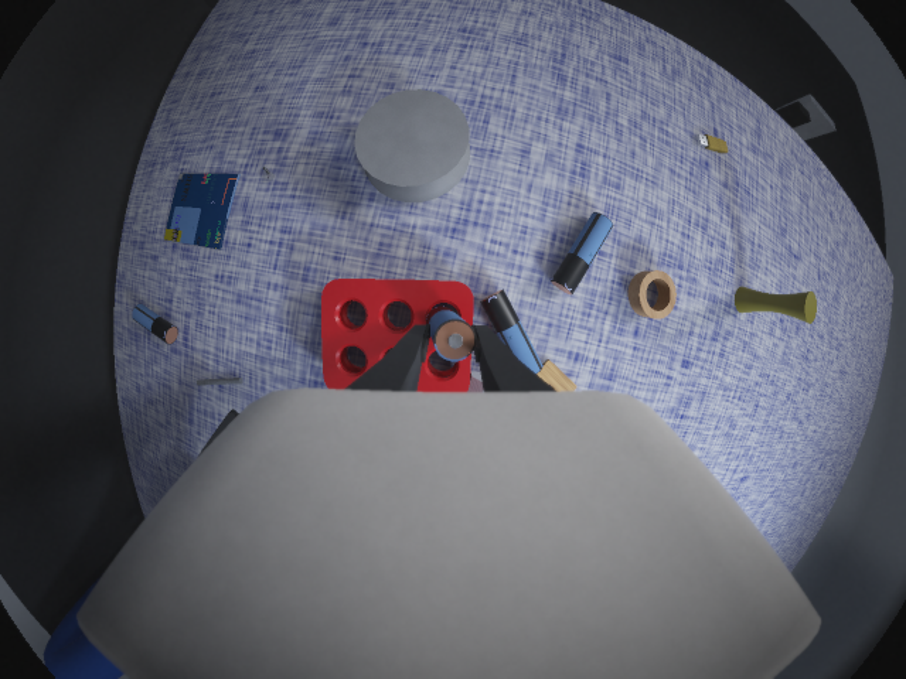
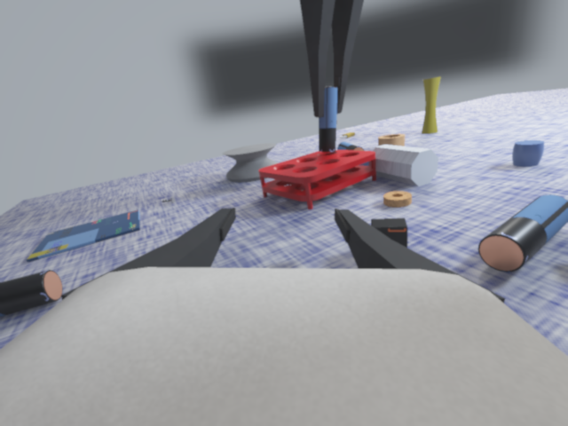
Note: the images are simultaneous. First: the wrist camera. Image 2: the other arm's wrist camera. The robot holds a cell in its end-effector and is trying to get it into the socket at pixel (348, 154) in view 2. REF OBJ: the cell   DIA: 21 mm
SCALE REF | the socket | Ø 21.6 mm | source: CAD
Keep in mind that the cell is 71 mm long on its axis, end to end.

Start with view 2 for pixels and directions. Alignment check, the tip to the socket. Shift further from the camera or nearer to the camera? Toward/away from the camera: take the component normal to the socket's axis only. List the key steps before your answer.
View 2: tip at x=327, y=151, socket at x=348, y=154
View 1: tip at x=441, y=321, socket at x=441, y=364
Let g be the gap along the axis, d the offset away from view 2's camera, and s the offset to the right in view 2
s ≈ -24.2 mm
In view 2 it looks 6.7 mm out along the axis: 0.98 g + 0.19 d + 0.01 s = 6.7
In view 1 it looks -29.7 mm out along the axis: 0.24 g - 0.72 d + 0.66 s = -29.7
Solving: g = 3.2 mm, d = 20.1 mm
Answer: Nearer
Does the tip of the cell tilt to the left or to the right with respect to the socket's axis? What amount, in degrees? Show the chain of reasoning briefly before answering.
Tip at x=327, y=151
50 mm back along its center line: x=327, y=107
If it were straight, that would be at x=323, y=107
The difference has a component of 4.7 px to the right
At about 0.88 px/mm, that's 4.7 / 0.88 = 5.3 mm
Its back end leans asin(5.3 / 50) = 6° that way, so its tip points to the left
Answer: 6° left
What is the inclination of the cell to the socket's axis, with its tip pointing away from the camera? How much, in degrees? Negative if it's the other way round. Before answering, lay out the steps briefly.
If it were straight, the cell would be seen about 80° from end-on
It's seen about 84° from end-on
Its back end leans 84 - 80 = 4° further from the camera, so its tip points nearer to the camera
Answer: -4
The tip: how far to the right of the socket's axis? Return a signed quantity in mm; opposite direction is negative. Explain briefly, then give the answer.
Tip at x=327, y=151, socket at x=348, y=154
Gap along the axis ≈ 3.1 mm
Pushed straight in, it lands at x=327, y=153
Its miss has a component of 20.9 px to the left
Scale that way ≈ 0.86 px/mm
Offset = 20.9 / 0.86 = 24.3 mm
Answer: -24.3
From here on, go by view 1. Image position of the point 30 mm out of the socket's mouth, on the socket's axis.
x=440, y=375
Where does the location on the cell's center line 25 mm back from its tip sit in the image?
x=445, y=326
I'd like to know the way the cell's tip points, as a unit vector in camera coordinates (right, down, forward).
[-0.13, -0.19, 0.97]
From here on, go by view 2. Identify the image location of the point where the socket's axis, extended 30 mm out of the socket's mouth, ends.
x=346, y=127
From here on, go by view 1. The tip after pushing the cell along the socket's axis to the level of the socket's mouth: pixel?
x=441, y=320
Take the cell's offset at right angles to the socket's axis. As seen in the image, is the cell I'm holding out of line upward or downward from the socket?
upward
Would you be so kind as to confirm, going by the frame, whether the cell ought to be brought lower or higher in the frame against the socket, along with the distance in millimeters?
Lower, 31.6 mm
